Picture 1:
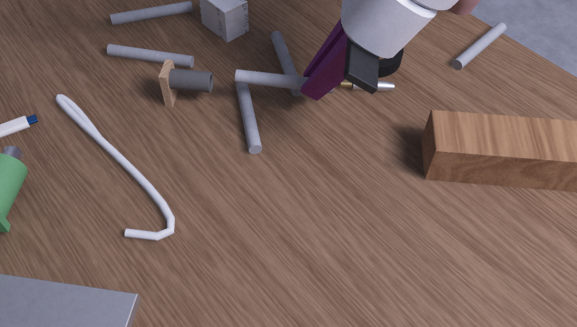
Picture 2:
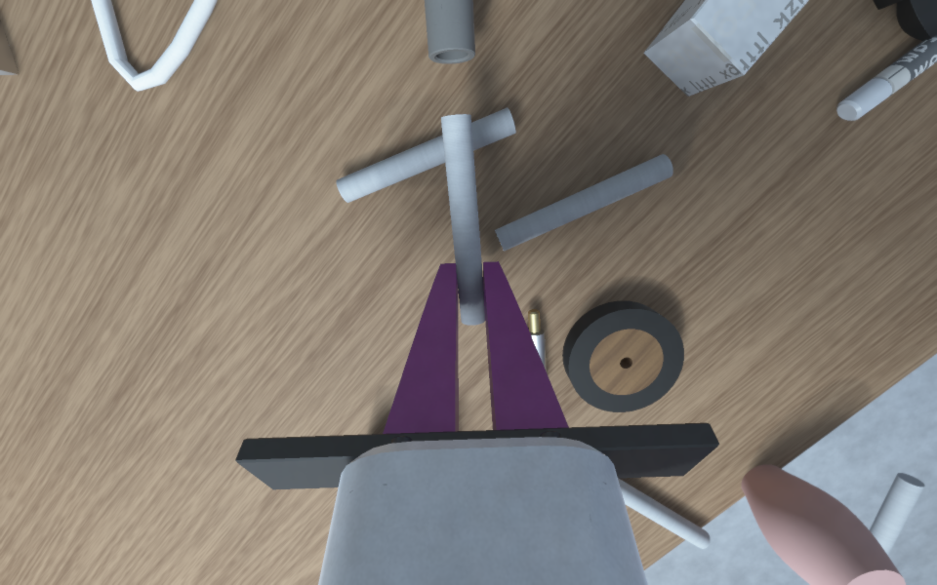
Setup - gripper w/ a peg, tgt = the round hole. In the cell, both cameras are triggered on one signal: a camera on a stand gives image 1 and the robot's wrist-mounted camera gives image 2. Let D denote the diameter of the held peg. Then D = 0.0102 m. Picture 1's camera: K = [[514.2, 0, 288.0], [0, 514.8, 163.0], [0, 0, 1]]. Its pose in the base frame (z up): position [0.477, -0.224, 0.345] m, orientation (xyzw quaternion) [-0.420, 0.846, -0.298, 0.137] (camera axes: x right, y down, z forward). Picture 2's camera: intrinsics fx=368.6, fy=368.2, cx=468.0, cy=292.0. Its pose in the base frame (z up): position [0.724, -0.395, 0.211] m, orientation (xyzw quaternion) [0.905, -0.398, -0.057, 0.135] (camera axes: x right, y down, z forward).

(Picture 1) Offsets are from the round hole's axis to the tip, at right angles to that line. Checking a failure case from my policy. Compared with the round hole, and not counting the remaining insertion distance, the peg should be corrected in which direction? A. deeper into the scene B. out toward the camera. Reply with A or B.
A
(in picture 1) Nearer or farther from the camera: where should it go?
farther
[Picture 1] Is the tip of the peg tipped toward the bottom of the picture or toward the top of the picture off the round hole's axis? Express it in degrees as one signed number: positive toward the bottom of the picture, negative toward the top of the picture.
-1.2
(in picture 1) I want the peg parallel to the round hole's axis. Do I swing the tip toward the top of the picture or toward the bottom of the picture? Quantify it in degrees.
Down, 1.2°
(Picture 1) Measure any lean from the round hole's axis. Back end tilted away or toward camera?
away
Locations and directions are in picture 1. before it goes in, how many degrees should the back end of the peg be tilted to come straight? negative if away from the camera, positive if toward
+3.2°
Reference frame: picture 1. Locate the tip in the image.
[235, 75]
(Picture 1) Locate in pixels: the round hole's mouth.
[211, 82]
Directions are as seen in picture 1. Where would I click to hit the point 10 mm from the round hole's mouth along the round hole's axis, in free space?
[223, 83]
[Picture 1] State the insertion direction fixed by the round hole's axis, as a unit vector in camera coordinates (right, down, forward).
[-0.99, -0.10, 0.06]
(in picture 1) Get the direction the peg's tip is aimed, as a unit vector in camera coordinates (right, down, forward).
[-0.99, -0.11, 0.00]
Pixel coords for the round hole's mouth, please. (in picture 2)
[452, 57]
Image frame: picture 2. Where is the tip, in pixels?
[455, 116]
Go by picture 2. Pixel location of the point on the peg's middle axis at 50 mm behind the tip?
[468, 258]
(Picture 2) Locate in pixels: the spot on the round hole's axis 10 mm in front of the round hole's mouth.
[454, 89]
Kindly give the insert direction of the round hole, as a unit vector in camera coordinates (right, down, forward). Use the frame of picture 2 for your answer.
[-0.06, -0.96, -0.29]
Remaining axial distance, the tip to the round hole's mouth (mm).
20 mm
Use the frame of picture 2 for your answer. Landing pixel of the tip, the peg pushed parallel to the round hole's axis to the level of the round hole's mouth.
[451, 47]
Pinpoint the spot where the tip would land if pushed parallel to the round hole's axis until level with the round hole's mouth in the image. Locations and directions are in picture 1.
[210, 73]
